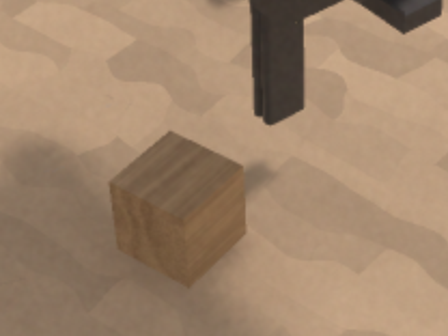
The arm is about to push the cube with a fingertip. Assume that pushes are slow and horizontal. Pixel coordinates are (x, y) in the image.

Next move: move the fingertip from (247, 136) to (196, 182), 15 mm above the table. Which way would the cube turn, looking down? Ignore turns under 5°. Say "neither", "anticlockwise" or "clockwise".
neither
